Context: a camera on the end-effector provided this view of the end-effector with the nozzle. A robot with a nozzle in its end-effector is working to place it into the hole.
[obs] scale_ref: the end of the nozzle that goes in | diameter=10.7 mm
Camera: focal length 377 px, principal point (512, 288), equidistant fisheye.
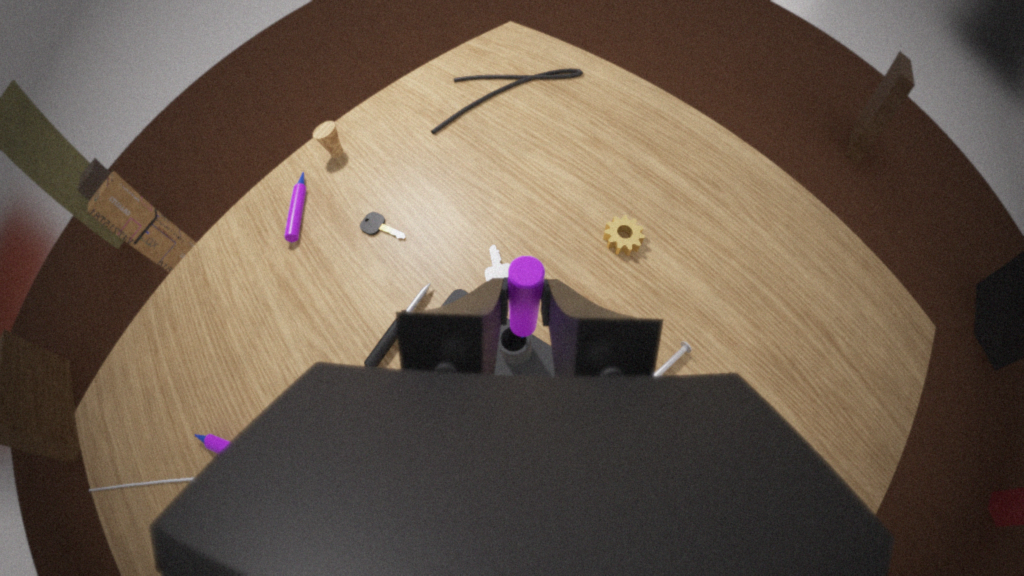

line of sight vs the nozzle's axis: 17 deg
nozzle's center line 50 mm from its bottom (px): (524, 307)
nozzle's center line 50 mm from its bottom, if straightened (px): (518, 306)
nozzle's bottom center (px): (522, 336)
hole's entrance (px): (513, 338)
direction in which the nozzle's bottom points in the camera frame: [0.01, 0.40, 0.92]
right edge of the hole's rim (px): (526, 336)
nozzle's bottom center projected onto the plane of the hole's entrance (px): (522, 337)

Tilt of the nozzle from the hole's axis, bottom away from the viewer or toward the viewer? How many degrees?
away, 1 deg

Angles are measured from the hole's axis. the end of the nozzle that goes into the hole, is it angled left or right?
left

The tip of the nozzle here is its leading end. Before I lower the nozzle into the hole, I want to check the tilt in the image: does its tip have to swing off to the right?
Yes

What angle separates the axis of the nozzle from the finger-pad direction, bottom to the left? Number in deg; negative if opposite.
0
